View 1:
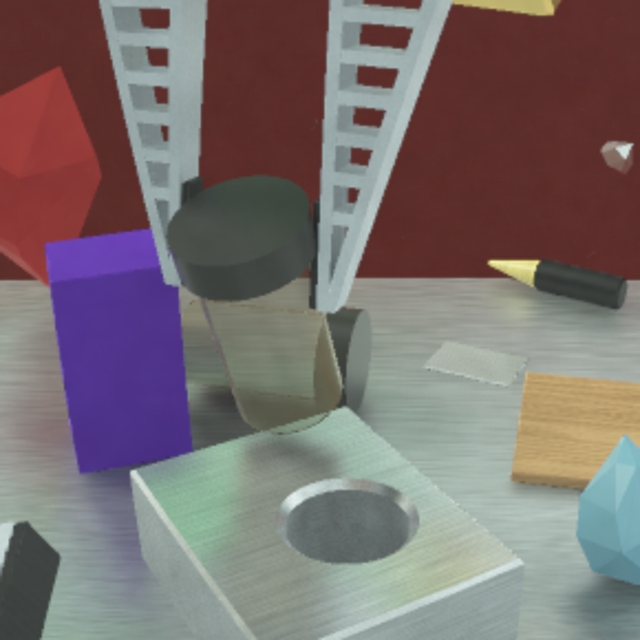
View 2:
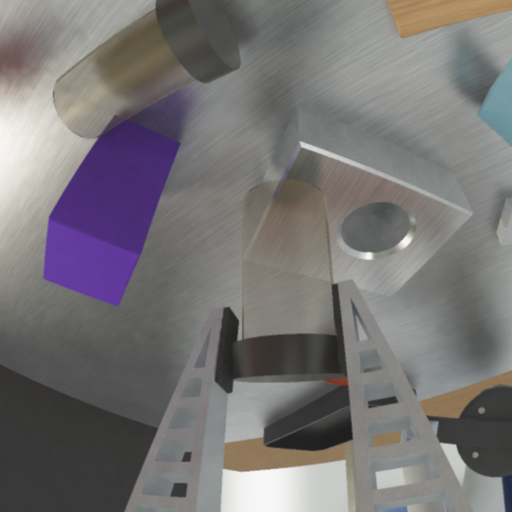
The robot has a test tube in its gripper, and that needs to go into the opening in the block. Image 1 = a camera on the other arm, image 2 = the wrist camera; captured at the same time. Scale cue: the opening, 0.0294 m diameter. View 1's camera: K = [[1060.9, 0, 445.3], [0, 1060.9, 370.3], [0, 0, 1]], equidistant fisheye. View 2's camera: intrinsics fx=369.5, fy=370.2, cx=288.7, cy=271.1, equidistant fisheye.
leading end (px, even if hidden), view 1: (290, 396)
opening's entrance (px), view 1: (347, 518)
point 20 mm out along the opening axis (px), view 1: (346, 446)
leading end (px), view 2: (284, 200)
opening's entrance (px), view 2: (376, 232)
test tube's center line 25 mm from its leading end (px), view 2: (287, 270)
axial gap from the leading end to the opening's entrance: 8 mm
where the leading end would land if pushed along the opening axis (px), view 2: (284, 185)
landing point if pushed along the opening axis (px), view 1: (292, 424)

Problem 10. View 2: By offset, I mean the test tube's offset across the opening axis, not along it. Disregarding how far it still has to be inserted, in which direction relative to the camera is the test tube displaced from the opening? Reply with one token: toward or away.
toward

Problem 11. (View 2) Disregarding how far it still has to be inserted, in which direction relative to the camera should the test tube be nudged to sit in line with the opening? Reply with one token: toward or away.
away

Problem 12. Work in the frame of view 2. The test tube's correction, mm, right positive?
32 mm

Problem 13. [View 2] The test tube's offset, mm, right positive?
-32 mm

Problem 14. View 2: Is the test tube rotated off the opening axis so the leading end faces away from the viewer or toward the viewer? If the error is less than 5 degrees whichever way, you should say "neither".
toward

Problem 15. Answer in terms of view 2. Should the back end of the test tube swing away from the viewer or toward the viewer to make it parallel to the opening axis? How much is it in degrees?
18 degrees toward

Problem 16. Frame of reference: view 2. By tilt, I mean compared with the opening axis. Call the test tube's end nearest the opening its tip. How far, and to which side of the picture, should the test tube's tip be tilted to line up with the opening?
2° to the left

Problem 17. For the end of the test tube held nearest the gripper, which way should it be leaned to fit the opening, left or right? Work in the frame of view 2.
right

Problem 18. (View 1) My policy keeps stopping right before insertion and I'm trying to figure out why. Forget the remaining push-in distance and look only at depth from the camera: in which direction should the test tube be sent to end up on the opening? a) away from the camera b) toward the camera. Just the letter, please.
b

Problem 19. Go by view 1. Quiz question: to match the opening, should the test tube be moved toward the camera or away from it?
Toward it
